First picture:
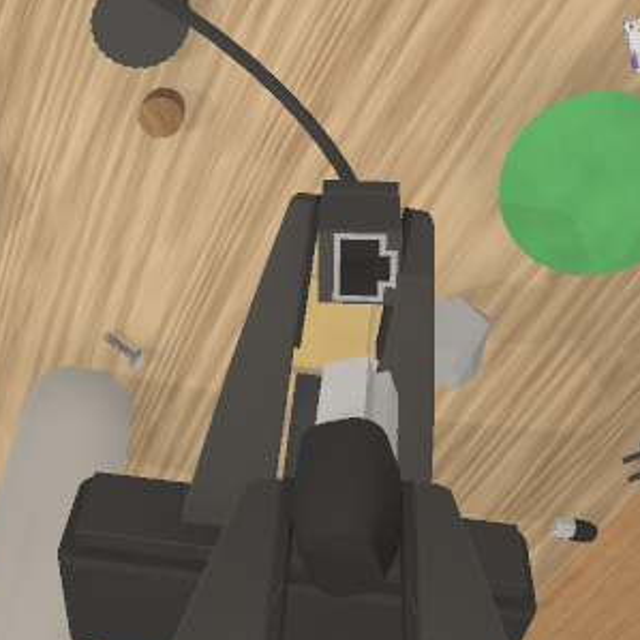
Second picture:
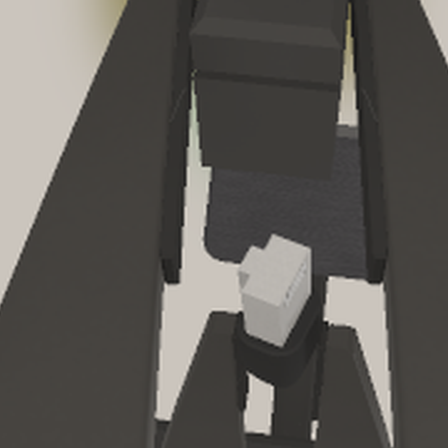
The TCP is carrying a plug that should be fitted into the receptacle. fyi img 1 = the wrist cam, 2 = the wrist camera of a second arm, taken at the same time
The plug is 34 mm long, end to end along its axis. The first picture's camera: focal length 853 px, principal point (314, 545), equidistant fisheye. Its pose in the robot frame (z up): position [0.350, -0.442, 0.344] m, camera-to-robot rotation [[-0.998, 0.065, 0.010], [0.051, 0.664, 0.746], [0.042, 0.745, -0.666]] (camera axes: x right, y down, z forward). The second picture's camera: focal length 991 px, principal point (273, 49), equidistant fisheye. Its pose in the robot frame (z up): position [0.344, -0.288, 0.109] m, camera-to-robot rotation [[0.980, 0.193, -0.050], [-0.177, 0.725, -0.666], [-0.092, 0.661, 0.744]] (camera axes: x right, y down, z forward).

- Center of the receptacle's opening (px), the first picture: (359, 268)
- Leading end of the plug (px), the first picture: (357, 390)
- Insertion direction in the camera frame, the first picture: [0.05, -0.75, 0.66]
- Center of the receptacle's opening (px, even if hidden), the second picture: (274, 120)
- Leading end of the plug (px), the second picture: (275, 268)
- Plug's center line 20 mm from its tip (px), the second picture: (280, 326)
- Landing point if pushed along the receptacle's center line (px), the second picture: (277, 103)
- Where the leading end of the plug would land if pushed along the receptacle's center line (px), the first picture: (359, 255)
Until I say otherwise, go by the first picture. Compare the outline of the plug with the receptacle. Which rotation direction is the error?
Counterclockwise
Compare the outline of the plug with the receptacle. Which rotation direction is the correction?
Clockwise
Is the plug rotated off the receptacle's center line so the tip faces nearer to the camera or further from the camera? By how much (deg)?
0°
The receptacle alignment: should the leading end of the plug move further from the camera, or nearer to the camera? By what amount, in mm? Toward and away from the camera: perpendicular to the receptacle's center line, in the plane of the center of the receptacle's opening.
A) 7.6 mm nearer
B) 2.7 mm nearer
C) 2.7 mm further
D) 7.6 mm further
C
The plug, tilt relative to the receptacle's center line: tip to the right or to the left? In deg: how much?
2° right
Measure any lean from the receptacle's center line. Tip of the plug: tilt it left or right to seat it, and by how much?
Left by 2°
